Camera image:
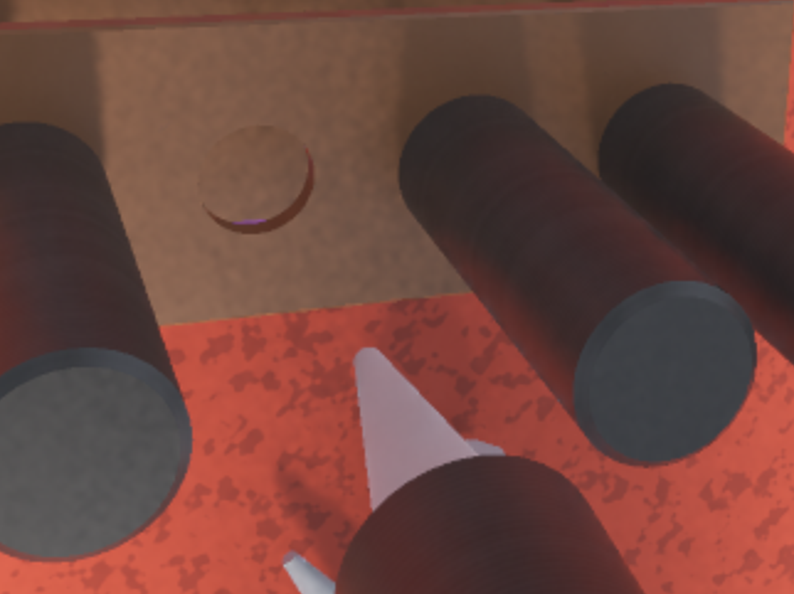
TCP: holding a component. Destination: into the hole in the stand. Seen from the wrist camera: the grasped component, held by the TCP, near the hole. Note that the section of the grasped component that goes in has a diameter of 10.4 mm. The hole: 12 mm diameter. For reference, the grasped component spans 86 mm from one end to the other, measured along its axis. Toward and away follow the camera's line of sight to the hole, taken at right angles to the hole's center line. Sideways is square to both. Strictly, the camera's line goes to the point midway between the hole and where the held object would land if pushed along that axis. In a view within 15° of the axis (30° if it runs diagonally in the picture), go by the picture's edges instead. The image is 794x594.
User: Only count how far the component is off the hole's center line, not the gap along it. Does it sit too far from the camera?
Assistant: No.
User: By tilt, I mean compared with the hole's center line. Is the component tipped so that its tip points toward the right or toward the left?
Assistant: Its tip points toward the right.
